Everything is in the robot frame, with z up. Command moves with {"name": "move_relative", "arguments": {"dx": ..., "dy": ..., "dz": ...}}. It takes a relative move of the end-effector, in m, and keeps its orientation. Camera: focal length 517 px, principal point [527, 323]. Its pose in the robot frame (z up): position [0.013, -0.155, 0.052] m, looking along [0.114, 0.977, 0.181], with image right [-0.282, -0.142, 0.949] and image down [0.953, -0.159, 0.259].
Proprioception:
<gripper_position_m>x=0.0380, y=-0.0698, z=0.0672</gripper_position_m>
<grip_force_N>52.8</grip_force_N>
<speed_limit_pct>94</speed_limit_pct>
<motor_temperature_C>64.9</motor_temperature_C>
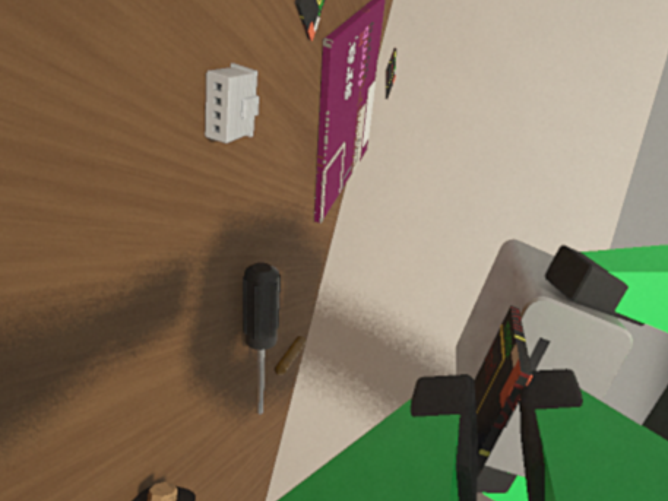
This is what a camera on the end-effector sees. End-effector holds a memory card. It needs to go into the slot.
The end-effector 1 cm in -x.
{"name": "move_relative", "arguments": {"dx": -0.0100, "dy": 0.0000, "dz": 0.0000}}
